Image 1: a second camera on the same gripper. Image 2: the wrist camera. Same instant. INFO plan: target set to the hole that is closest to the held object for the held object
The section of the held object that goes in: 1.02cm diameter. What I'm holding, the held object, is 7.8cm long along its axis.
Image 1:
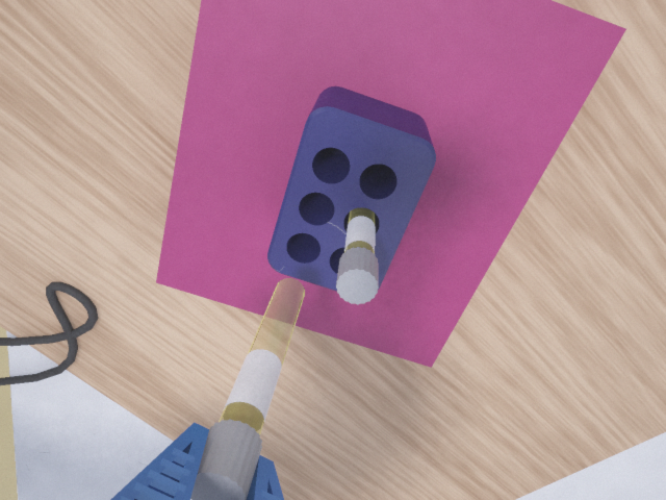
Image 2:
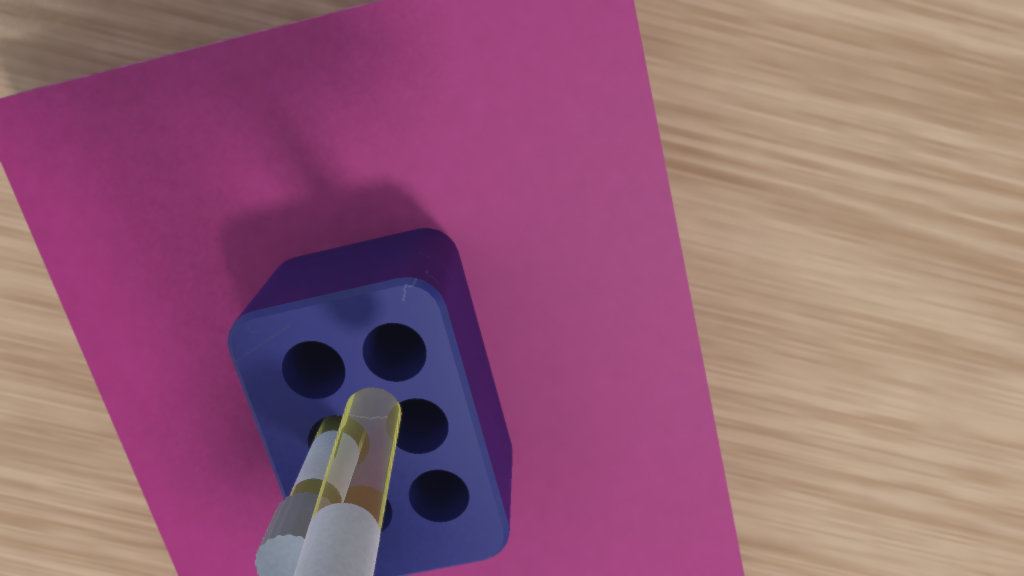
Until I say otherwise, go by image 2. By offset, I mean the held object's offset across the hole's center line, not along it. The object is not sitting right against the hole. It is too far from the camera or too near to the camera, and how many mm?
Too near to the camera, by 1 mm.

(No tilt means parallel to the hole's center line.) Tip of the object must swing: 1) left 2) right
2

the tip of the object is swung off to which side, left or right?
left

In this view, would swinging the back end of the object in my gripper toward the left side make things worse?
No
